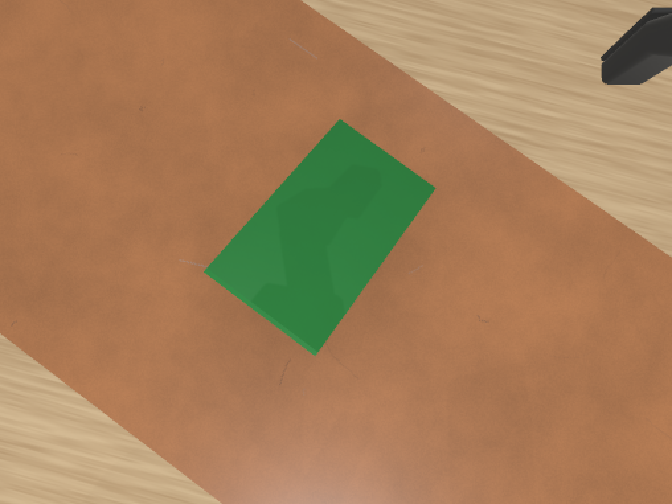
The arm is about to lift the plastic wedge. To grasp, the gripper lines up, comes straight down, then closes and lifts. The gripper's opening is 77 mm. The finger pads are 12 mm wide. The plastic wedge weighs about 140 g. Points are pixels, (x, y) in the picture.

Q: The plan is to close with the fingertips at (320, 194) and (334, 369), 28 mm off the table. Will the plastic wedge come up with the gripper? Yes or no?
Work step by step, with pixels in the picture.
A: Way in: clear.
The fingers overlap it by 20 mm from their tips.
They meet a corner or a slope.
That's too steep for friction to hold.
Answer: No
